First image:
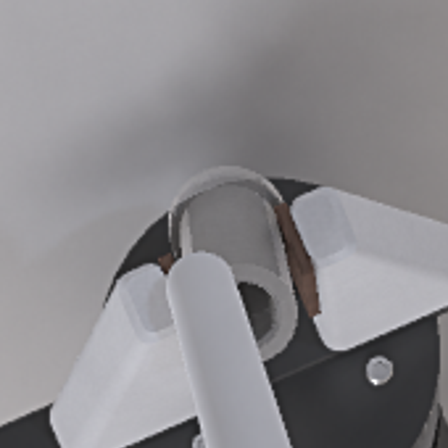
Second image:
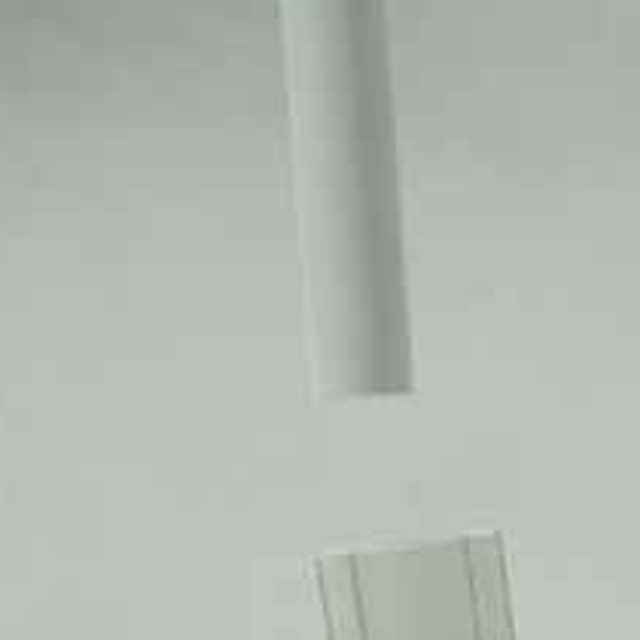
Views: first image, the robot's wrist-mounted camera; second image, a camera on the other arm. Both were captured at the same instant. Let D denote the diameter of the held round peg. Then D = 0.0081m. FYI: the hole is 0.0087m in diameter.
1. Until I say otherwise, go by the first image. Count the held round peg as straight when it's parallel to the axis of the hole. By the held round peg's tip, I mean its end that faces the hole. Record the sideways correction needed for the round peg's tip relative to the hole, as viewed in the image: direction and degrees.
Right, 5°
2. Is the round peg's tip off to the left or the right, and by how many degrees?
The left, 5°
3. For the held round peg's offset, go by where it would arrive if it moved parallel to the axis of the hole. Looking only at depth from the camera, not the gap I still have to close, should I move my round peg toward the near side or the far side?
Toward the far side.
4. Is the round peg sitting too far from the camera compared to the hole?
No
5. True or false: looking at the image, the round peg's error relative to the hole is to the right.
False
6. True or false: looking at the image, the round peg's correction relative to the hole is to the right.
True
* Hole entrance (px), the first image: [243, 316]
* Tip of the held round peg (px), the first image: [200, 285]
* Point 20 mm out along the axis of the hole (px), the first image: [256, 396]
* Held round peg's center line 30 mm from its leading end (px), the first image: [239, 417]
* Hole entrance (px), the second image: [407, 542]
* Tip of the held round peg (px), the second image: [364, 396]
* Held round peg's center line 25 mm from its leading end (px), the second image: [339, 58]
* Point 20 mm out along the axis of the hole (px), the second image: [367, 263]
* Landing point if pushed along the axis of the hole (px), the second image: [385, 538]
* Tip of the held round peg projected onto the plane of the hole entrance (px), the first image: [195, 243]
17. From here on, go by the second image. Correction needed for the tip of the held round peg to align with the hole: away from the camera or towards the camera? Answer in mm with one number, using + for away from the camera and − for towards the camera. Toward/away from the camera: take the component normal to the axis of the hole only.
-11.4
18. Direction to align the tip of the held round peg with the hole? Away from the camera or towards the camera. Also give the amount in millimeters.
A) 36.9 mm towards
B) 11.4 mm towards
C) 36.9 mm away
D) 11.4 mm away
B
